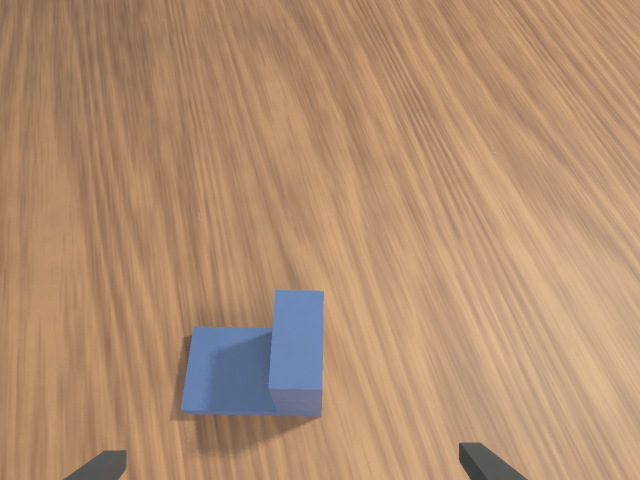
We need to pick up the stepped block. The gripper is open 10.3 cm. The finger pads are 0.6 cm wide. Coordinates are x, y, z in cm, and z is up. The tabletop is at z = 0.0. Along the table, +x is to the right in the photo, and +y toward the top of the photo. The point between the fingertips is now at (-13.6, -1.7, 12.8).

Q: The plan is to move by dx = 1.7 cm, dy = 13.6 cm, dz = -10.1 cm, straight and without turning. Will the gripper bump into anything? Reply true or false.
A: false

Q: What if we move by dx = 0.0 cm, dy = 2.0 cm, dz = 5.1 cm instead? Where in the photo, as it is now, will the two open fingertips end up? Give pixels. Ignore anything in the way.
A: (68, 344) and (501, 336)
